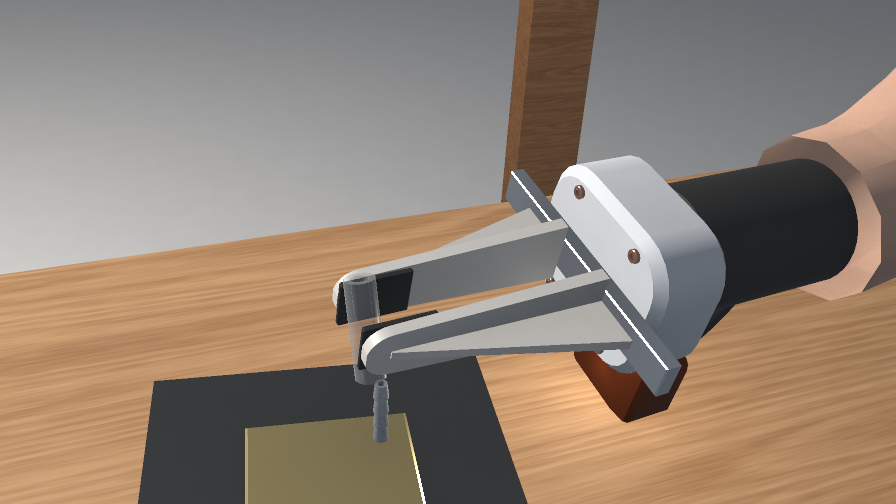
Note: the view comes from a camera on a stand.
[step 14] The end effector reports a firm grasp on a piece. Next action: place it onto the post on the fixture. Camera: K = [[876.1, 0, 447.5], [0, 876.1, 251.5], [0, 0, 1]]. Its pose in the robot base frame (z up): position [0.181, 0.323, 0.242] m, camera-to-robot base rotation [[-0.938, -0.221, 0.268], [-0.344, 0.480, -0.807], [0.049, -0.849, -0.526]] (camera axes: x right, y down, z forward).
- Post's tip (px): (381, 383)
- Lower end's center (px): (371, 377)
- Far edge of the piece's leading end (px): (371, 370)
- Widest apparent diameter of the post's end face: 13 px
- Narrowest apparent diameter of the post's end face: 8 px
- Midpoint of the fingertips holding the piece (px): (348, 326)
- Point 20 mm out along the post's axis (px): (381, 333)
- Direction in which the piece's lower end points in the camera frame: [0.08, 0.94, 0.33]
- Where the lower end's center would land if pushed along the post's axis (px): (371, 384)
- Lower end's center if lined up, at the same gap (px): (381, 376)
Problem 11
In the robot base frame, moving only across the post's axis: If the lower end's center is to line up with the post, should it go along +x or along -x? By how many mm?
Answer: -x, 2.8 mm
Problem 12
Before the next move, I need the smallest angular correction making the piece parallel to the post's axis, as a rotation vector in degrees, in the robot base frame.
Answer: [-9, -11, 0]
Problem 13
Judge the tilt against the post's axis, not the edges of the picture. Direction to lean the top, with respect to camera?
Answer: Toward the camera.
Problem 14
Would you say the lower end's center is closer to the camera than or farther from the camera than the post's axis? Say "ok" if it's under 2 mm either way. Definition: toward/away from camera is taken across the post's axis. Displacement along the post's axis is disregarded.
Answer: ok
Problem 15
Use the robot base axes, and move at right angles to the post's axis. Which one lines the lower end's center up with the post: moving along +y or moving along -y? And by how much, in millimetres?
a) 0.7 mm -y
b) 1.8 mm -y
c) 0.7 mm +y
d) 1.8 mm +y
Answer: b
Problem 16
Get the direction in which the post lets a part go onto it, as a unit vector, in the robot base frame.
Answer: [0.00, 0.00, -1.00]
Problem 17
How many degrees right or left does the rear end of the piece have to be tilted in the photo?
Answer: 6° right.
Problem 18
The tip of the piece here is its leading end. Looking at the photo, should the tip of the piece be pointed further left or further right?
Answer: It should be pointed further left.
